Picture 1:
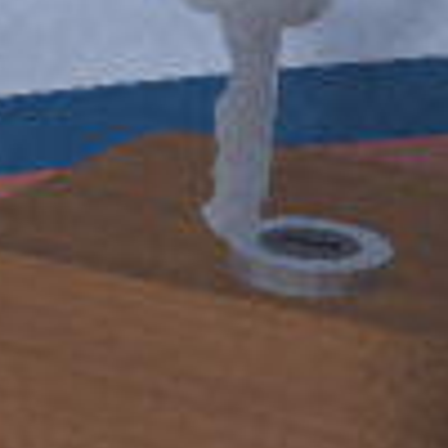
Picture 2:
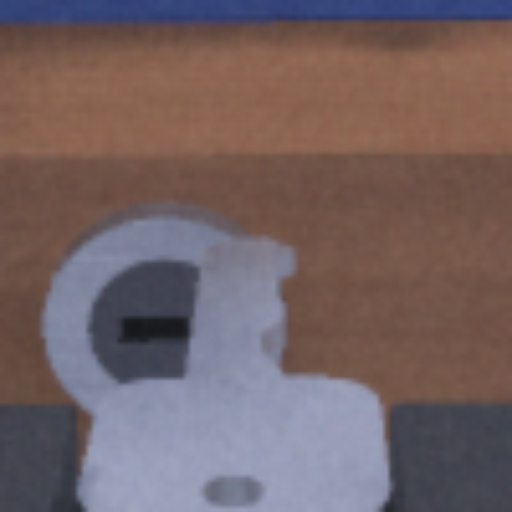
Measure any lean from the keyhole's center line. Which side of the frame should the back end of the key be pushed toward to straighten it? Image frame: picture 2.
Right
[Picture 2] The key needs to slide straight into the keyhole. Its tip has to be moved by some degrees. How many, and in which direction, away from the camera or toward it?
3 degrees, toward the camera.
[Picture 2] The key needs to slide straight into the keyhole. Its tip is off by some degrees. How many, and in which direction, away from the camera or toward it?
3 degrees, away from the camera.
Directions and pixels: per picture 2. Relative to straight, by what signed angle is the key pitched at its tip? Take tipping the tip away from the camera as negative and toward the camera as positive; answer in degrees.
-3°
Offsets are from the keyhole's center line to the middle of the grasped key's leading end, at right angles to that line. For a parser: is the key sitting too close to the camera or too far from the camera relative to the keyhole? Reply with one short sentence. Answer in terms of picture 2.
It is too close to the camera.
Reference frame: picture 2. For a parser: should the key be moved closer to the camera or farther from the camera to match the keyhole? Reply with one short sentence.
It should be moved farther from the camera.
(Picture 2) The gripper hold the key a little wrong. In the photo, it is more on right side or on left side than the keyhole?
Right side
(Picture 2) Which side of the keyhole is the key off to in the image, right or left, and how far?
Right, 7.7 mm
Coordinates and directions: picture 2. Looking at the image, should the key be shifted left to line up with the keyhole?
Yes
